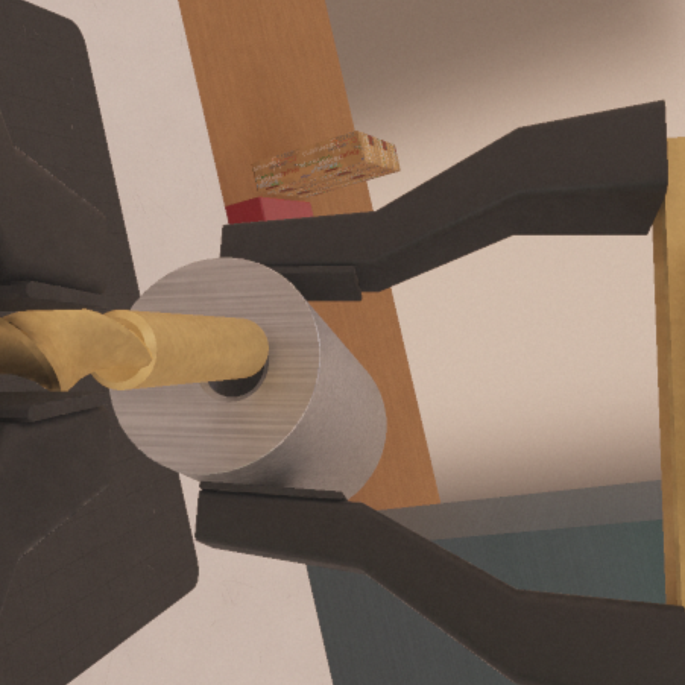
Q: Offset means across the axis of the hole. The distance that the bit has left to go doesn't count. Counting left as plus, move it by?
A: 2.4 mm
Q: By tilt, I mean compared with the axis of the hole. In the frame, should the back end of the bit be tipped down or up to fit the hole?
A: up
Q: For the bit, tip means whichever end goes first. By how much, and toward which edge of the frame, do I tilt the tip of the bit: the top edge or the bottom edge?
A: 16.6° toward the bottom edge
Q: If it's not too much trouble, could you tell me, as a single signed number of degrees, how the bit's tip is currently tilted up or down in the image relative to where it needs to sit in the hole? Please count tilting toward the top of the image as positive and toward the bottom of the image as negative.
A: +16.6°
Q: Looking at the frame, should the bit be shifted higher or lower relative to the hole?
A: Lower
